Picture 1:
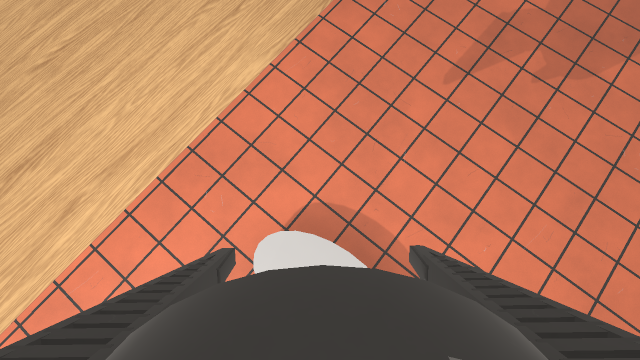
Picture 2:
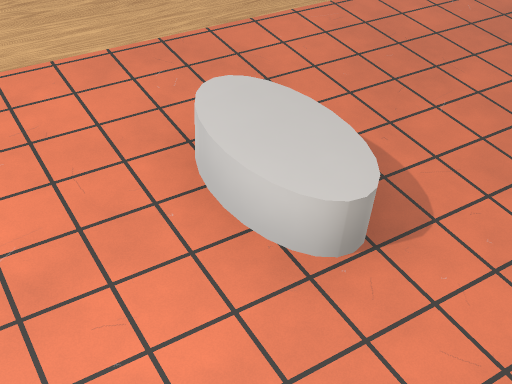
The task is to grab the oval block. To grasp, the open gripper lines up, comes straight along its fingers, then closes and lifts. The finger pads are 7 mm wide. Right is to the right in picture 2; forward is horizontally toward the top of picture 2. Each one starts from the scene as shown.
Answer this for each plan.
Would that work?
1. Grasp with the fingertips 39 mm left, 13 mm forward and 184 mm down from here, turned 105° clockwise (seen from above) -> No.
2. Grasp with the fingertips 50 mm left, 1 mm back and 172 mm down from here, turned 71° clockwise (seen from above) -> No.
